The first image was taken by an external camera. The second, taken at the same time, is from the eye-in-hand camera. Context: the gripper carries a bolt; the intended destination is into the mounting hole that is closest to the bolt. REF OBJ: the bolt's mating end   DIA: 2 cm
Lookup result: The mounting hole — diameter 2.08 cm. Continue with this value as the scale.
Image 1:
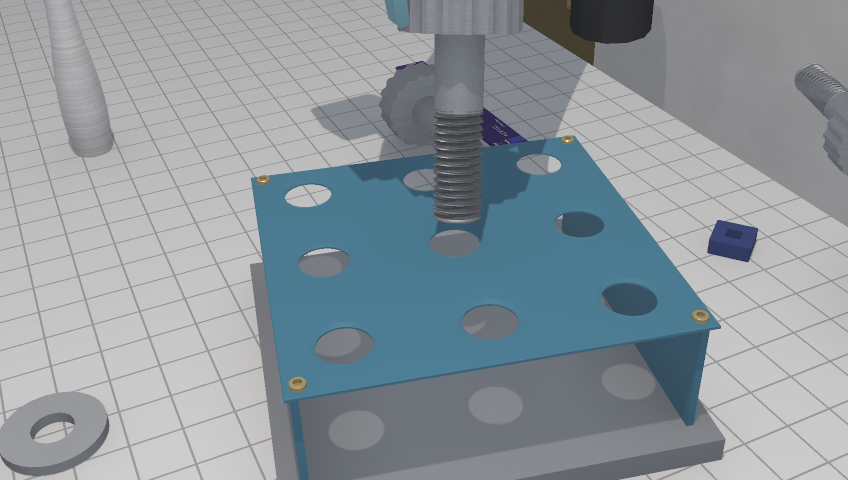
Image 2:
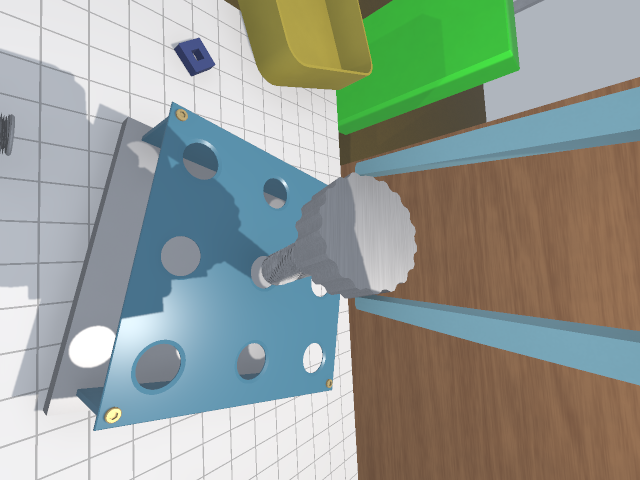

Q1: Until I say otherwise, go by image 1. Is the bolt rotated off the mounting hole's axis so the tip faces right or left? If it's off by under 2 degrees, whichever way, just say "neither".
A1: neither
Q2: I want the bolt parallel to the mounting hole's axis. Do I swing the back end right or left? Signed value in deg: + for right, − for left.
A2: -1
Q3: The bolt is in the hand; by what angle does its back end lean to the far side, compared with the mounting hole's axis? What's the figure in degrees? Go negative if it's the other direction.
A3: 18
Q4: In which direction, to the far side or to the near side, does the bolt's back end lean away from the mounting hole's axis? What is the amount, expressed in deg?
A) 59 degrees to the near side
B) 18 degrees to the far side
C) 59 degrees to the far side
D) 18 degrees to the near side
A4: B
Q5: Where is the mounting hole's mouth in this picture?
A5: (454, 240)
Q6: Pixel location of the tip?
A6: (456, 218)
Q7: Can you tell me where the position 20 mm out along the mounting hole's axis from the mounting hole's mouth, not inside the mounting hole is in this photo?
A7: (454, 198)
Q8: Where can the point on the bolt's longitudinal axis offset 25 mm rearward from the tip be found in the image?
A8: (457, 157)
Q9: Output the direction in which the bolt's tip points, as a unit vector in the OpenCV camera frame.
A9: [-0.01, 0.96, 0.27]
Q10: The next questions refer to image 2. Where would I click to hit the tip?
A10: (275, 269)
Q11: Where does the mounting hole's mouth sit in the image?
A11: (265, 272)
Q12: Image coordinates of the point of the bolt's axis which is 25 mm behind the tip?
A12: (293, 262)
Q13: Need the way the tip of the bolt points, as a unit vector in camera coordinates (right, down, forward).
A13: [-0.54, 0.25, 0.81]
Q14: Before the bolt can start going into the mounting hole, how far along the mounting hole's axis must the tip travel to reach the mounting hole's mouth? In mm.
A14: 11 mm
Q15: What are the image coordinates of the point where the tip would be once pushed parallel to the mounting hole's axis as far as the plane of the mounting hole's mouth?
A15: (265, 270)
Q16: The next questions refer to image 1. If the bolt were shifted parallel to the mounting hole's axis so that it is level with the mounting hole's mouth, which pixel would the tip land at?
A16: (457, 239)
